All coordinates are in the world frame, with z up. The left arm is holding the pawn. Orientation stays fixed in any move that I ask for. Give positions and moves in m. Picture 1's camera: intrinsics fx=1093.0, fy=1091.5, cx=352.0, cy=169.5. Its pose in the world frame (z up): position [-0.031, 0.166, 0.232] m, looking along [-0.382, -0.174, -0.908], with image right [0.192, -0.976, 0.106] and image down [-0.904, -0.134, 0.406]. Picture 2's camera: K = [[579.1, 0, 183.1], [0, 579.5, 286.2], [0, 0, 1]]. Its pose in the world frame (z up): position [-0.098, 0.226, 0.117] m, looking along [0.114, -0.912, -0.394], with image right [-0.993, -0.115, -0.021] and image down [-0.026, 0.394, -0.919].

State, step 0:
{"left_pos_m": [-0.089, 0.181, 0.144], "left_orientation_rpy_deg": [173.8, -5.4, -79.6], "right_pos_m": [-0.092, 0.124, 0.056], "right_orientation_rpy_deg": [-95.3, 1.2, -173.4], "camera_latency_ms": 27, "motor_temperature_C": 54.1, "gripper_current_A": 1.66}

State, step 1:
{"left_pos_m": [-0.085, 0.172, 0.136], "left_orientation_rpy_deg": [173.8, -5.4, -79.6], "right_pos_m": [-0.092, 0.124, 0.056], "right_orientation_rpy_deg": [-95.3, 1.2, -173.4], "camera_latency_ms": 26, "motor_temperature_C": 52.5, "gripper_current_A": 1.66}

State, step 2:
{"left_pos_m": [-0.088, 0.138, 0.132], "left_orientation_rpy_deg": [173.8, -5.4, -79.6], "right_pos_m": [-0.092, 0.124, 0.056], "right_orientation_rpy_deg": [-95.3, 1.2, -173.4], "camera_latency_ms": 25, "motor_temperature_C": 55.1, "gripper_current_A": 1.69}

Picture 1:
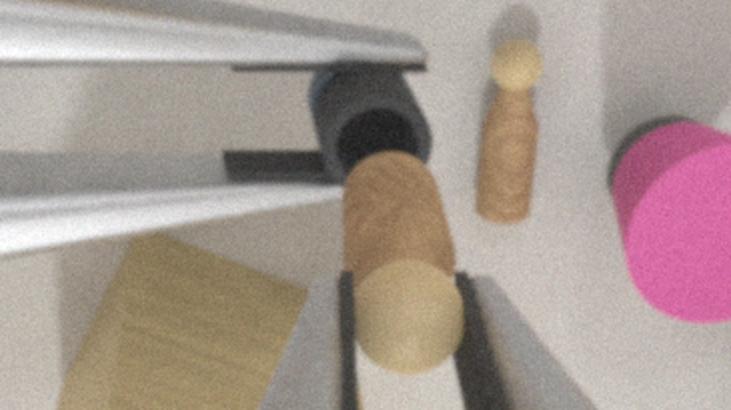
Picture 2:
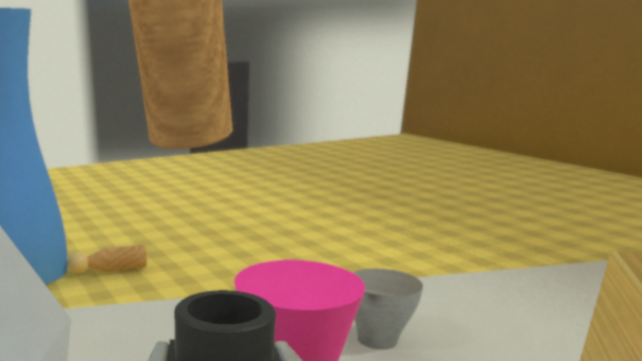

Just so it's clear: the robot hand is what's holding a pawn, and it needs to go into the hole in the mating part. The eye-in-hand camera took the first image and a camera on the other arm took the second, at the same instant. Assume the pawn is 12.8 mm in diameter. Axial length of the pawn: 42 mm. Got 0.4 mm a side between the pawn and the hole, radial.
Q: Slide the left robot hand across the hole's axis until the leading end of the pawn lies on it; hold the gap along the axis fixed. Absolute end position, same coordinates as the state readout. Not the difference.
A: [-0.093, 0.134, 0.132]
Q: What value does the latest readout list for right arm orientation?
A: [-95.3, 1.2, -173.4]
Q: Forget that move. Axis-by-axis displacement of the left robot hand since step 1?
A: [-0.003, -0.034, -0.004]
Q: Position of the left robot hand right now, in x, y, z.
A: [-0.088, 0.138, 0.132]
